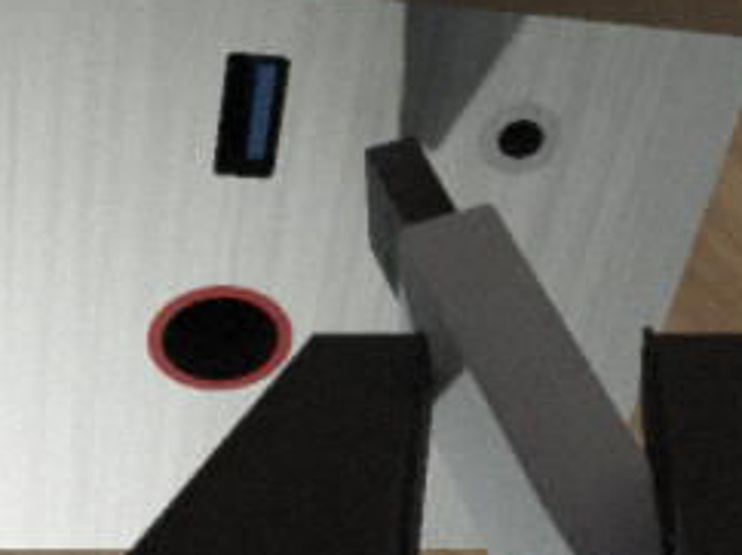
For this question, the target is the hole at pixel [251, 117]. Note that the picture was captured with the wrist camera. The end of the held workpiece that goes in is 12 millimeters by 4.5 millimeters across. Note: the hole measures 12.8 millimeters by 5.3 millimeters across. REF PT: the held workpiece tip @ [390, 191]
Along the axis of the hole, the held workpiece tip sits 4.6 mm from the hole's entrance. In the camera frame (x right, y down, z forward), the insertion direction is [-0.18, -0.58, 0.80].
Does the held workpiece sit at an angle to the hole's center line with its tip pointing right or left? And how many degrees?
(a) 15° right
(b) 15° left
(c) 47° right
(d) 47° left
b
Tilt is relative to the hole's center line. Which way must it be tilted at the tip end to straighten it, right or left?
right
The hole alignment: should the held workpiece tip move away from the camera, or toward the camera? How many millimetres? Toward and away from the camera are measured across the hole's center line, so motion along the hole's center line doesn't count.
toward, 6 mm
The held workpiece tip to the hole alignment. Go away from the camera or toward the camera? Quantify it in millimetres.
toward, 6 mm
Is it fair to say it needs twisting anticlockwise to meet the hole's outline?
No
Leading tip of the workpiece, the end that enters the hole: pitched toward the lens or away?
Toward the lens
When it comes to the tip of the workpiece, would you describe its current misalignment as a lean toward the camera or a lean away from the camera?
Toward
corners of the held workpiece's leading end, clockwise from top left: [363, 146], [414, 133], [416, 232], [368, 246]
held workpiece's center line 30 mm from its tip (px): [537, 463]
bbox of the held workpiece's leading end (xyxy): [363, 133, 416, 246]
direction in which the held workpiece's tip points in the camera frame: [-0.42, -0.63, 0.66]
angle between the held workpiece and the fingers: 28°
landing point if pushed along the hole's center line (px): [385, 159]
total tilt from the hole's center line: 16°
